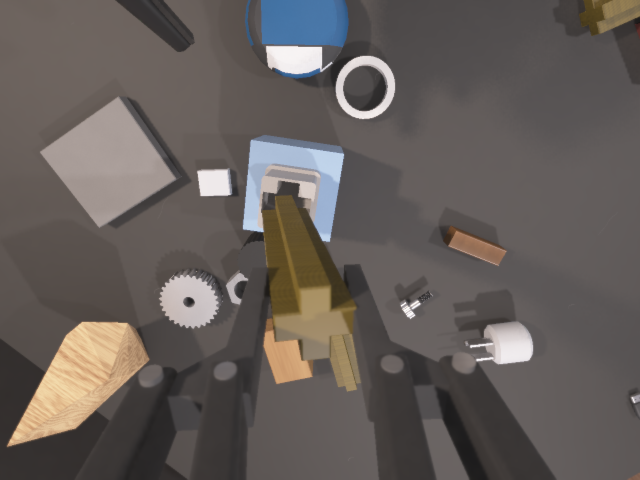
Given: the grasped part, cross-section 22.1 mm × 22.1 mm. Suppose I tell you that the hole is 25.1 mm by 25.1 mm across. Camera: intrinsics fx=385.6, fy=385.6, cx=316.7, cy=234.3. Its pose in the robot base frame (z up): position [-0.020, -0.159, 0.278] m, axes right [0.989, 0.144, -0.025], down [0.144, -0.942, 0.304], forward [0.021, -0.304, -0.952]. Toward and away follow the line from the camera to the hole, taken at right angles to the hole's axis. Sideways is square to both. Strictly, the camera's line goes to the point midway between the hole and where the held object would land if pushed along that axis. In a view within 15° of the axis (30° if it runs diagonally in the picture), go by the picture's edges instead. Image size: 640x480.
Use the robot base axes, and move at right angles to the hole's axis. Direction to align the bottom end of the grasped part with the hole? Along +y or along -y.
+y
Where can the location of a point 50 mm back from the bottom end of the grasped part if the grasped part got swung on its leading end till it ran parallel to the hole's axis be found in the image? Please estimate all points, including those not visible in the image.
[270, 250]
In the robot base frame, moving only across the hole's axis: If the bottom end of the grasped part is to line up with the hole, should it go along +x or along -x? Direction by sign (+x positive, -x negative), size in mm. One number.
-0.1
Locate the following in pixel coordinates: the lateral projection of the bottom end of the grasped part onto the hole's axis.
[285, 208]
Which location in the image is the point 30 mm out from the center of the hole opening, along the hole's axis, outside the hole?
[279, 221]
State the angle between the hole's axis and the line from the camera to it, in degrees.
15°
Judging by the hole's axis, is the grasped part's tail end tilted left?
No
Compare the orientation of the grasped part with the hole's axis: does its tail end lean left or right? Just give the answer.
Right
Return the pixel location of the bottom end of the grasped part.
[284, 216]
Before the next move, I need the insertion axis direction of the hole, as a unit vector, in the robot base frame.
[0.00, 0.00, -1.00]
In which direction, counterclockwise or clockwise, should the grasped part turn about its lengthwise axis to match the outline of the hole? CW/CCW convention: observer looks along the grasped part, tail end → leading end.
Clockwise
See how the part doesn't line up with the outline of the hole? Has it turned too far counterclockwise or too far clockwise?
counterclockwise
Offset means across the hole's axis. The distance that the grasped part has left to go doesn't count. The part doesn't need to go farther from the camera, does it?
No, it doesn't.
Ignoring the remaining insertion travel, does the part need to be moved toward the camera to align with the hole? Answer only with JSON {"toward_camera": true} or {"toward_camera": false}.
{"toward_camera": true}
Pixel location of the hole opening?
[286, 205]
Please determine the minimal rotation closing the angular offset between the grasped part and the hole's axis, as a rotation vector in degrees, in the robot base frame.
[0, -11, 0]
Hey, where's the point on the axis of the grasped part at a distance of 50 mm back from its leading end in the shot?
[294, 253]
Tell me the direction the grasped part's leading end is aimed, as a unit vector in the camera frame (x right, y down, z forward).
[-0.16, -0.33, 0.93]
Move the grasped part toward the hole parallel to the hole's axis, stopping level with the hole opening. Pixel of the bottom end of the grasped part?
[285, 214]
